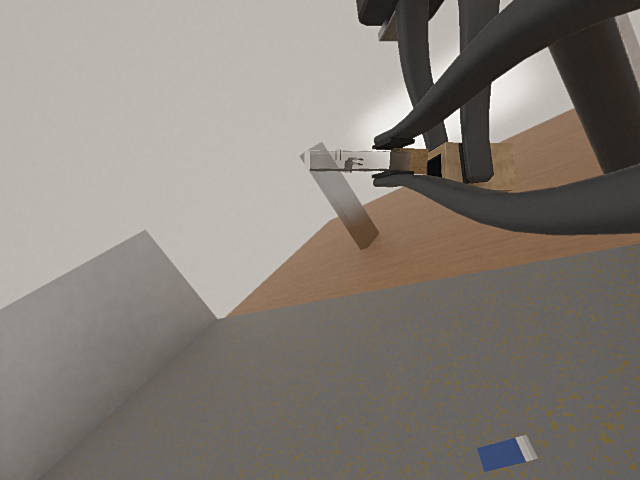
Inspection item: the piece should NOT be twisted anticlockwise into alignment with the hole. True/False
False
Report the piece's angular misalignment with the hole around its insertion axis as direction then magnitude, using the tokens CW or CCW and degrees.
CW 18
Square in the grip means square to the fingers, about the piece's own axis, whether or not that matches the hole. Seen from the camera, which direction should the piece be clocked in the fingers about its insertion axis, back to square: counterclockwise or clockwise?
counterclockwise
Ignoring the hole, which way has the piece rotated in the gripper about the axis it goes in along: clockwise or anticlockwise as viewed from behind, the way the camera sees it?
clockwise
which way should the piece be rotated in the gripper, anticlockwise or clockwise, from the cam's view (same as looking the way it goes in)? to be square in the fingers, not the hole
anticlockwise
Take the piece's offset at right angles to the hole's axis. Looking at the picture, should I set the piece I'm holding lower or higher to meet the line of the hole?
lower
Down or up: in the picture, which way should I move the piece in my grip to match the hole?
down
